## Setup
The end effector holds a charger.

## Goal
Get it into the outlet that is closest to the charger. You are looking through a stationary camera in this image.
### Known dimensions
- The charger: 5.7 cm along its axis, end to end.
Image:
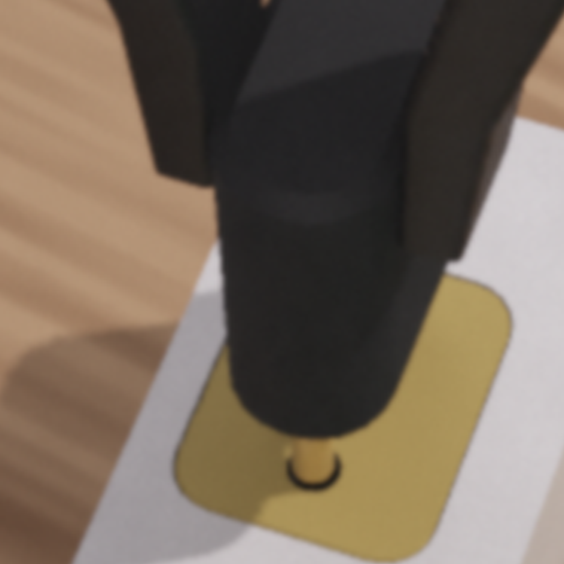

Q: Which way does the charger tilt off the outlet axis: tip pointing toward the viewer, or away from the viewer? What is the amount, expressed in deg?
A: 0°
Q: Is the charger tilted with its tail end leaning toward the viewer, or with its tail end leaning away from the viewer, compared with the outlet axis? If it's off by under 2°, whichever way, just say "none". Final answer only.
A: none
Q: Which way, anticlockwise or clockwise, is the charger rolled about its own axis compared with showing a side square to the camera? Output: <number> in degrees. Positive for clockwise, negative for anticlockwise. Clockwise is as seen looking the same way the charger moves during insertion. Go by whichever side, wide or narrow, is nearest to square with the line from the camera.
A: +20
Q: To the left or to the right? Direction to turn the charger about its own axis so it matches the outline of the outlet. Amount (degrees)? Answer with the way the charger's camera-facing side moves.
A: 0°
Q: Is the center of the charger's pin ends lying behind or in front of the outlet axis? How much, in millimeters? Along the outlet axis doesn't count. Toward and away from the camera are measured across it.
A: 0.3 mm in front
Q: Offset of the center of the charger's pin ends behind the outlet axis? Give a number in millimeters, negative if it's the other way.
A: -0.3
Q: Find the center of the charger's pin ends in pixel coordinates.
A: (343,391)
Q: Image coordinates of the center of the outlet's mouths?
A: (344,393)
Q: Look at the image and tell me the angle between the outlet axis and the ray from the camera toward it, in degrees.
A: 30
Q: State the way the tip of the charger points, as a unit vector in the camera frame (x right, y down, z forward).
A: [-0.01, 0.41, 0.91]
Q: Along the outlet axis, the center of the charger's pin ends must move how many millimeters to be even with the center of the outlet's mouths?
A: 1.0 mm
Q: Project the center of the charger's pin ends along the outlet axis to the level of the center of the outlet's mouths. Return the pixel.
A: (343,396)
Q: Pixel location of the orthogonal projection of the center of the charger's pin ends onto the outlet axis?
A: (344,388)
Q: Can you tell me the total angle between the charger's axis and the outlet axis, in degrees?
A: 0
